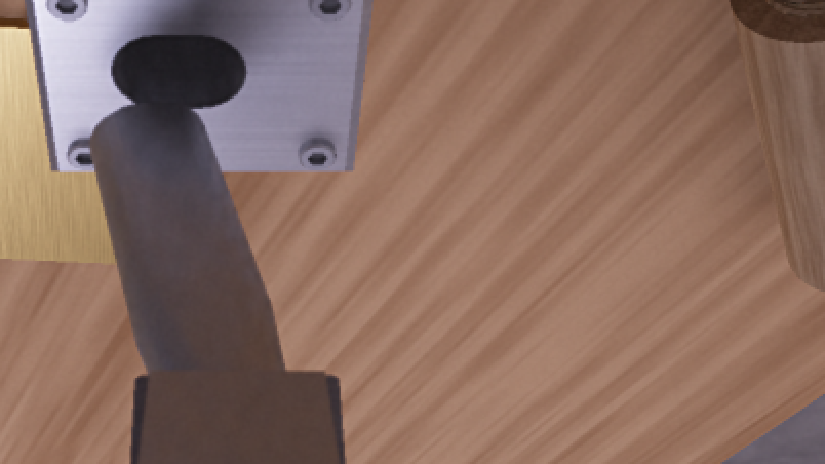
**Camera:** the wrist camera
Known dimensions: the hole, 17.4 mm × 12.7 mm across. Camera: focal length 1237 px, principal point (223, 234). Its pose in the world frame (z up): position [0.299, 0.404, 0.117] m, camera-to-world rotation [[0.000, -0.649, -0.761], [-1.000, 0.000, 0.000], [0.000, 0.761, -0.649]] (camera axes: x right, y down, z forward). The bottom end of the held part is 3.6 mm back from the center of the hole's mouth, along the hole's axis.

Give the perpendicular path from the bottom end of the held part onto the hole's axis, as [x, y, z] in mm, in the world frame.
[5.4, -4.8, 0.0]

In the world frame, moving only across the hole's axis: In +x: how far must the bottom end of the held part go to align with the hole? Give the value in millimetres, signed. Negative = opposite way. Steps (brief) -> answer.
Move right ≈ 4.4 mm, along [-0.07, -1.00, 0.00]
Move away from the camera ≈ -5.7 mm, along [-1.00, 0.07, 0.00]
x: 4.4 × -0.07 + -5.7 × -1.0 = 5.4 mm
Answer: 5.4

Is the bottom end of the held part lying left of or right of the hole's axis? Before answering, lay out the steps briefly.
Leading end at (142, 122), hole at (178, 72)
Gap along the axis ≈ 3.6 mm
Pushed straight in, it lands at (143, 103)
Its miss has a component of 33.6 px left
Scale that way ≈ 7.72 px/mm
Offset = 33.6 / 7.72 = 4.4 mm
Answer: Left

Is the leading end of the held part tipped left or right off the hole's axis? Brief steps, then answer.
Leading end at (142, 122)
30 mm back along its center line: (187, 268)
If it were straight, that would be at (131, 308)
The difference has a component of 53.7 px right
At about 8.91 px/mm, that's 53.7 / 8.91 = 6.0 mm
Its back end leans asin(6.0 / 30) = 12° that way, so its leading end points left
Answer: Left

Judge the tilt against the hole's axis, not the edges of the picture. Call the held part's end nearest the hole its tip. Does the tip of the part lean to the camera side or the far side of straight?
It leans to the far side, by 12°.

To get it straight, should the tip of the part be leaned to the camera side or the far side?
Lean it 12° to the camera side.

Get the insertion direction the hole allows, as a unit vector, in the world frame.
[0.00, 0.00, -1.00]

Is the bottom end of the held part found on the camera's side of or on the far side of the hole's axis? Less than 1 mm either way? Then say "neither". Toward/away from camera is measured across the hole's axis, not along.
Far side

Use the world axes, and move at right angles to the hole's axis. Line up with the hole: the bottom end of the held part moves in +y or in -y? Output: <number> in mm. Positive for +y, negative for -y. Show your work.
Move right ≈ 4.4 mm, along [-0.07, -1.00, 0.00]
Move away from the camera ≈ -5.7 mm, along [-1.00, 0.07, 0.00]
y: 4.4 × -1.0 + -5.7 × 0.07 = -4.8 mm
Answer: -4.8

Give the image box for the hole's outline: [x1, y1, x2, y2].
[111, 34, 245, 108]

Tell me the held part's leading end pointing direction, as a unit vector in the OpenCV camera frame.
[-0.22, -0.61, 0.76]

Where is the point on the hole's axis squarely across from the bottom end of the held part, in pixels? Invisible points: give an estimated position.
(178, 92)

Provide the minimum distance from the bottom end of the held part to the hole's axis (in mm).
7.2
